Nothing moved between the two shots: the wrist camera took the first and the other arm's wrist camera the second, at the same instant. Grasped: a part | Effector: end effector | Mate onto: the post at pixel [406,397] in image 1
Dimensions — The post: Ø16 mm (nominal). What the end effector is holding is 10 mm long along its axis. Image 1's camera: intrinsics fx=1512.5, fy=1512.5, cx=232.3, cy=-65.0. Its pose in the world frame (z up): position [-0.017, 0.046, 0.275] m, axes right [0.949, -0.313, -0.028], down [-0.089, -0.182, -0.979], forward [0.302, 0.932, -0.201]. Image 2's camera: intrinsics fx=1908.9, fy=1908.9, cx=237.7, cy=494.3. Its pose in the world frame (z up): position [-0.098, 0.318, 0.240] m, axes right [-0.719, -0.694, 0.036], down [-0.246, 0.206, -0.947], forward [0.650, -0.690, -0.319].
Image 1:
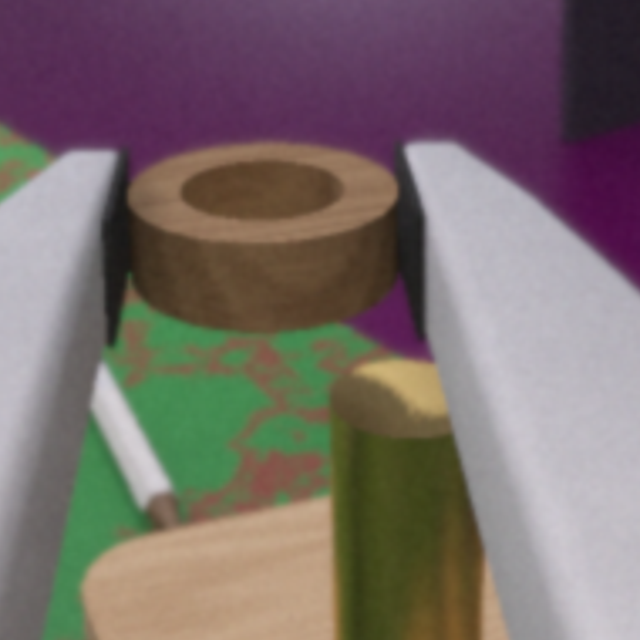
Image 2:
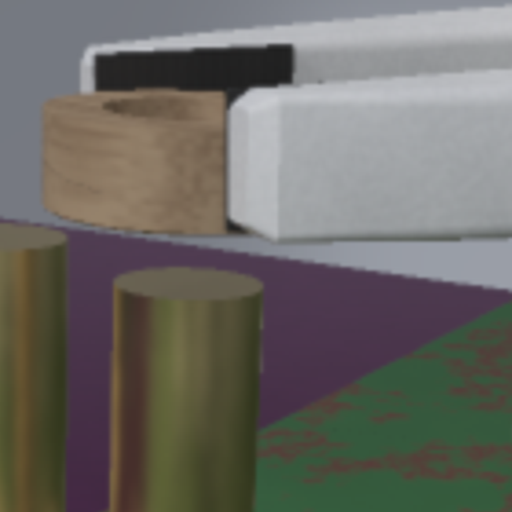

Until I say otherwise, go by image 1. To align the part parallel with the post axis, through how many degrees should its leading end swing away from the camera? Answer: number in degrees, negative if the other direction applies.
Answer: 0.0
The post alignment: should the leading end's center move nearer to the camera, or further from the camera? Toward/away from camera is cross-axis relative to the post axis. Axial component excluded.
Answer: Nearer
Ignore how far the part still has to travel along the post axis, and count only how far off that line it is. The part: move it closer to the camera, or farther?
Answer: Closer
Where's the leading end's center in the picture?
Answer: (264, 273)
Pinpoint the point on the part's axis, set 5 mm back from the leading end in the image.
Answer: (263, 229)
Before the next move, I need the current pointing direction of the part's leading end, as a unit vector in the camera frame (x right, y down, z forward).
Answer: [0.03, 0.98, 0.20]
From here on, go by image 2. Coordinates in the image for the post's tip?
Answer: (188, 283)
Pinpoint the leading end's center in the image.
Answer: (190, 208)
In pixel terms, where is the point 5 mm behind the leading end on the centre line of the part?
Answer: (191, 156)
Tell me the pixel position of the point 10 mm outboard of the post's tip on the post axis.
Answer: (191, 189)
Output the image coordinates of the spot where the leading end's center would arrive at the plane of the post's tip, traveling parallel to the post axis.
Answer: (187, 318)
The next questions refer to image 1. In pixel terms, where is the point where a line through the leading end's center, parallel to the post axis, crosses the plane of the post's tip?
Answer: (266, 367)
